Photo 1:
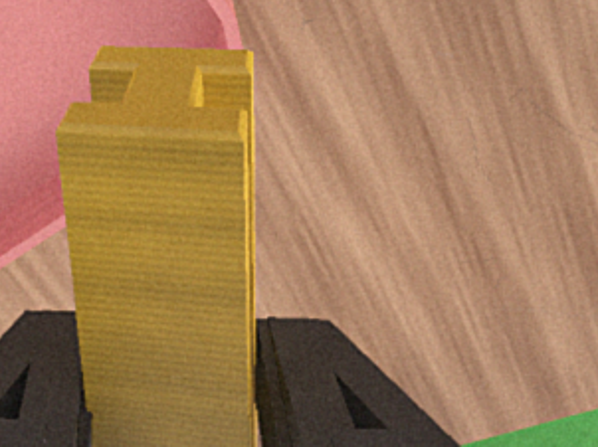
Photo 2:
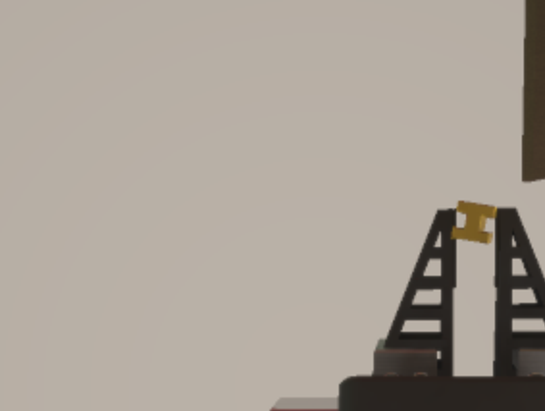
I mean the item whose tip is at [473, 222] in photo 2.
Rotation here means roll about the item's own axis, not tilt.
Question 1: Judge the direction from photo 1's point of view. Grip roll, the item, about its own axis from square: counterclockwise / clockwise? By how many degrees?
10° clockwise
